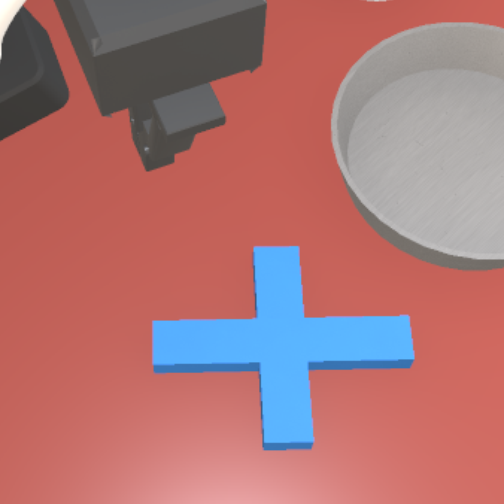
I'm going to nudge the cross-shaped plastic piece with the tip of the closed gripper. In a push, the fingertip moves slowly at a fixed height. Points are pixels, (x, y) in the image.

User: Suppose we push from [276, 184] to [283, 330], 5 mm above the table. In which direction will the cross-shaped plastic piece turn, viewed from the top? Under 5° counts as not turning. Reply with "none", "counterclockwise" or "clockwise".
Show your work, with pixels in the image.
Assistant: In the image, it goes mostly down.
The center of mass is at [281, 344].
The push's line passes through the center of mass.
Pushing down, through the center of mass, slides it with almost no turn.
Answer: none
